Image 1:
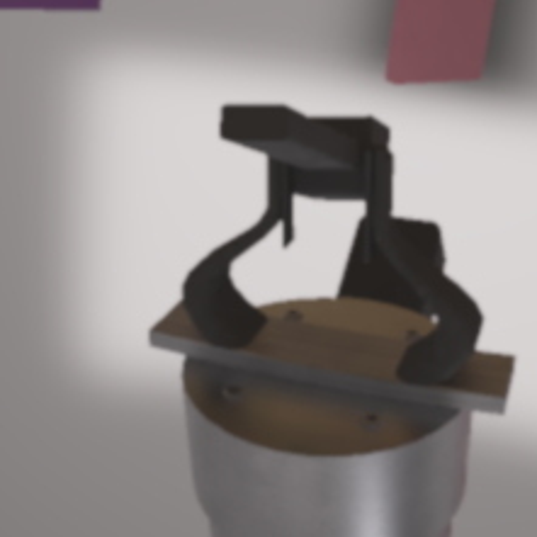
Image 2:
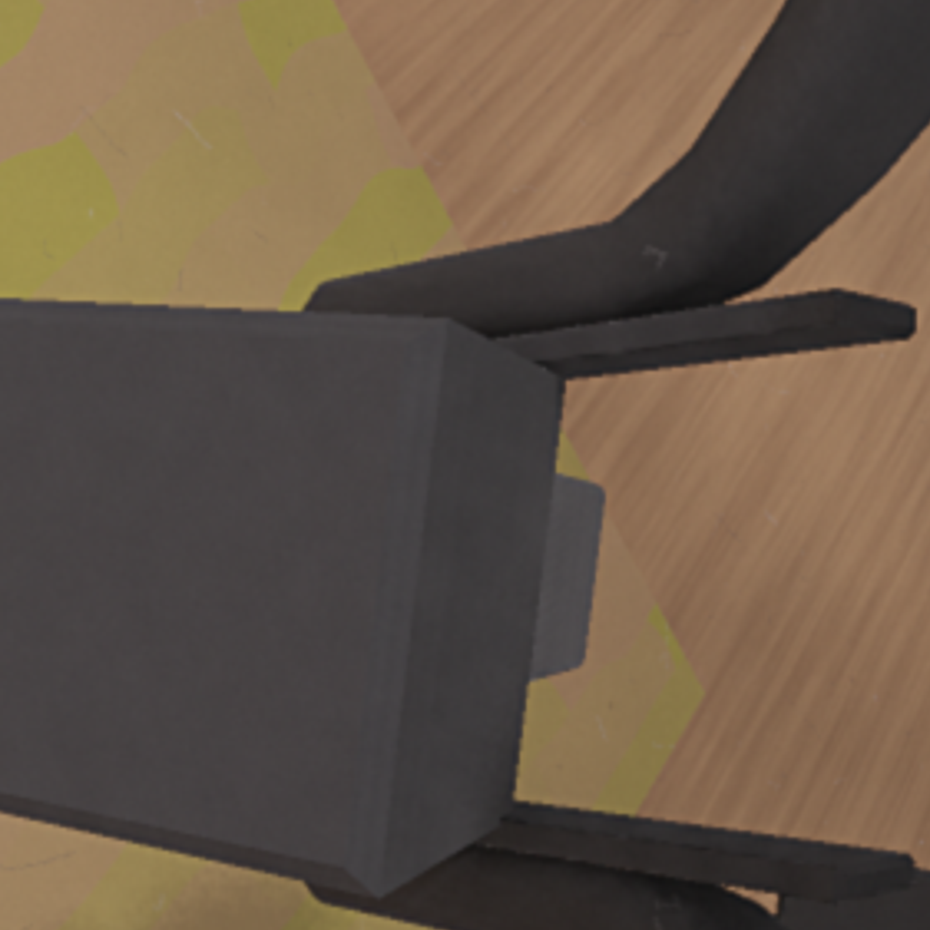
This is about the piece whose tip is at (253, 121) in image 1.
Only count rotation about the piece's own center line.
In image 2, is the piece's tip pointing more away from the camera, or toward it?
away
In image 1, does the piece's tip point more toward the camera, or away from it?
toward
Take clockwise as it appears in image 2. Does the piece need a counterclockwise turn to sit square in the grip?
yes
